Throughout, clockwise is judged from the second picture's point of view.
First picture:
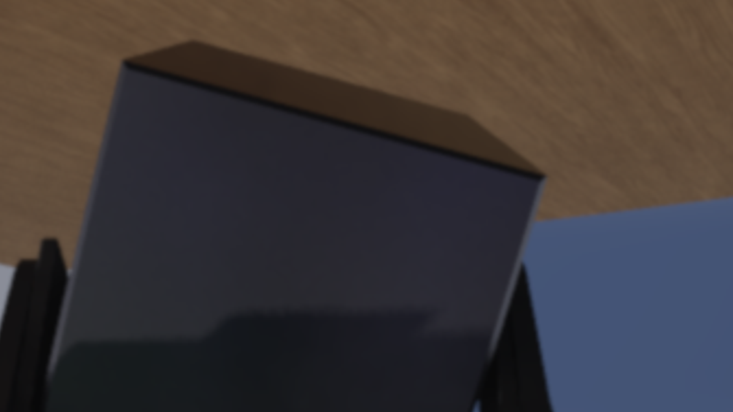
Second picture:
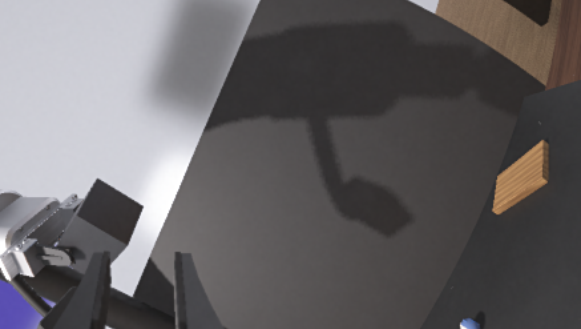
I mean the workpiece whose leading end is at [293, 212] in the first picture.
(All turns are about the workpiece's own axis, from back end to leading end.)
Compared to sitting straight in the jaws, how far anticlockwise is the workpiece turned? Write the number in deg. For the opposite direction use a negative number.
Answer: 15.3
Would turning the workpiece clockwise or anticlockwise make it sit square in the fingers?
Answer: clockwise
